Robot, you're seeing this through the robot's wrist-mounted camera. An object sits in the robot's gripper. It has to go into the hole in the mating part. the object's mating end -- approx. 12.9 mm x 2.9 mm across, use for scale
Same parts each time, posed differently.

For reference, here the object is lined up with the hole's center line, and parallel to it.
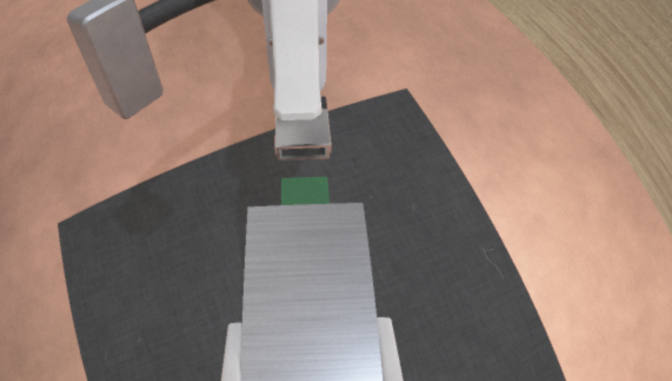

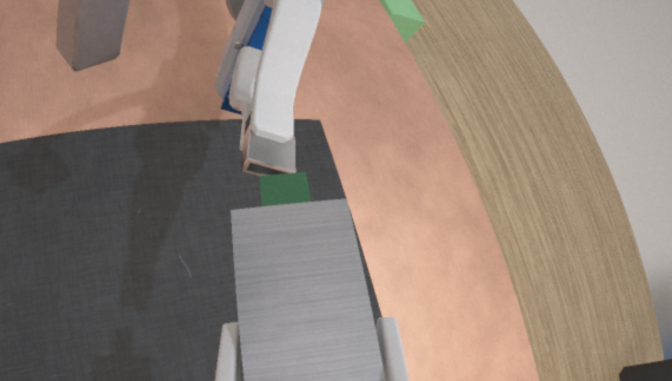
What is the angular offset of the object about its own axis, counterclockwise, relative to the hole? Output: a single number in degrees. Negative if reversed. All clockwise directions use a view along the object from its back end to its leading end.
23.9
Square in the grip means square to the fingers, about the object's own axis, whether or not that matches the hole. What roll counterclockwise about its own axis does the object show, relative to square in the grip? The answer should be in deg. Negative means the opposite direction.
-3.5
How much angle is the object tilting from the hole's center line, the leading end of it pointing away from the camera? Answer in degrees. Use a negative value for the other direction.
-2.5
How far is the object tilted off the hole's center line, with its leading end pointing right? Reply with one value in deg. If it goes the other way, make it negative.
-6.6
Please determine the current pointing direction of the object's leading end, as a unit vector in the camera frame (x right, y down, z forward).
[-0.14, -0.90, 0.41]
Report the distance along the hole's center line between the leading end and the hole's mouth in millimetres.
12.3 mm
